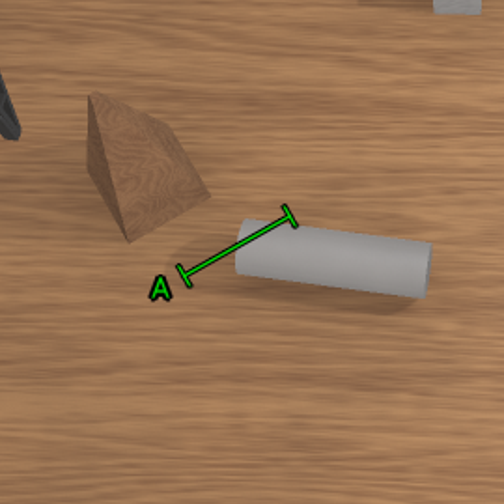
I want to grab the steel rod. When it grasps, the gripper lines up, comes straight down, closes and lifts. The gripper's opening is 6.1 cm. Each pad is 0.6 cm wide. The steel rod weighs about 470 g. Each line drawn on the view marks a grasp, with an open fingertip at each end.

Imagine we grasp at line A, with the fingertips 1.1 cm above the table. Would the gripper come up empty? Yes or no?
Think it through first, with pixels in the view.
Open fingertips: (184, 275) and (289, 216)
Way in: clear.
The fingers overlap it by 1.7 cm from their tips.
They only catch its edge, so the first finger pushes it aside.
Answer: Yes
